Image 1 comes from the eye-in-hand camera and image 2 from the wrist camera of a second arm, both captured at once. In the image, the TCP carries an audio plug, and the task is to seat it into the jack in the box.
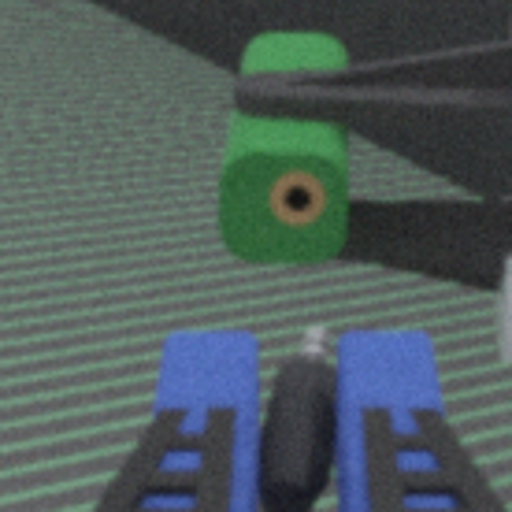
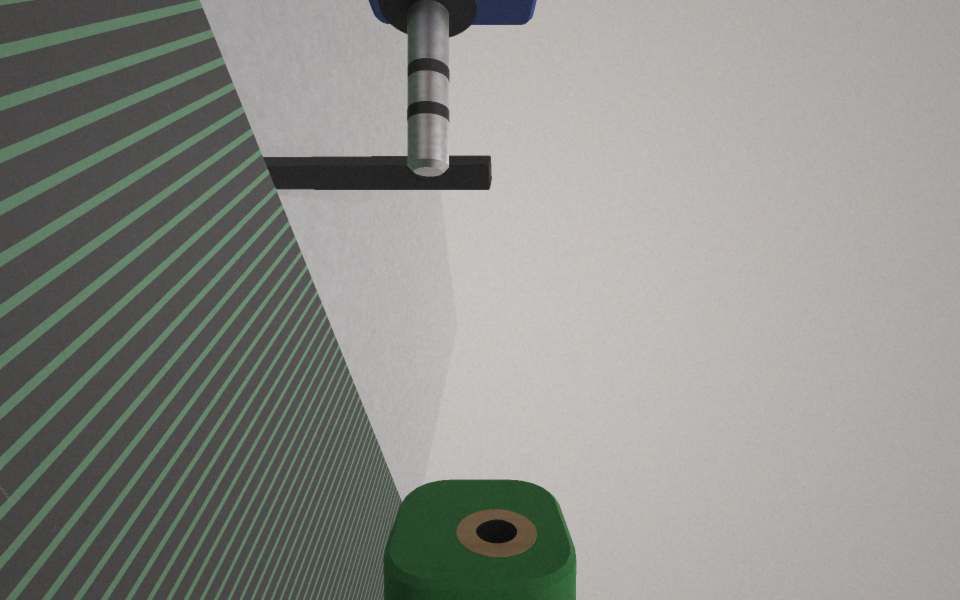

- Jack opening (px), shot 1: (297, 198)
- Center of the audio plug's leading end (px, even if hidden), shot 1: (317, 337)
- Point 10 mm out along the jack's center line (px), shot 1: (295, 224)
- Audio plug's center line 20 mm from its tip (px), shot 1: (303, 412)
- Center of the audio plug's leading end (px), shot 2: (428, 171)
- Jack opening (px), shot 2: (496, 531)
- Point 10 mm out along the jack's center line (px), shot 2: (496, 428)
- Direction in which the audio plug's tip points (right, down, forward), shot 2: [0.00, 1.00, -0.02]
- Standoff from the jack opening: 33.2 mm
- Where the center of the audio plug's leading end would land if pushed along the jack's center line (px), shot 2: (430, 554)
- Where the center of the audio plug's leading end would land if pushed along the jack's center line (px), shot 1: (320, 238)
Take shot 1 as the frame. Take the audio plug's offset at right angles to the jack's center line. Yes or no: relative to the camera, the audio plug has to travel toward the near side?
Yes
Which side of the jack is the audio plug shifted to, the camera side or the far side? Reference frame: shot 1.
The far side, 5.9 mm.
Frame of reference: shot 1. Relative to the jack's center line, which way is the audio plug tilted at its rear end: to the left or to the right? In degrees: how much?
Left, 4 degrees
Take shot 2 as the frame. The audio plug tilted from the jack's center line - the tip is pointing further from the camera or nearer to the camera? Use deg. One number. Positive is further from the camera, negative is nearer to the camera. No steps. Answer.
-4
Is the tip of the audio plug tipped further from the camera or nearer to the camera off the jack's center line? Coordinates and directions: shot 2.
Nearer
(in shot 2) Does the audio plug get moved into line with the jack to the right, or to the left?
right
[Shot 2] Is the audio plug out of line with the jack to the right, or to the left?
left
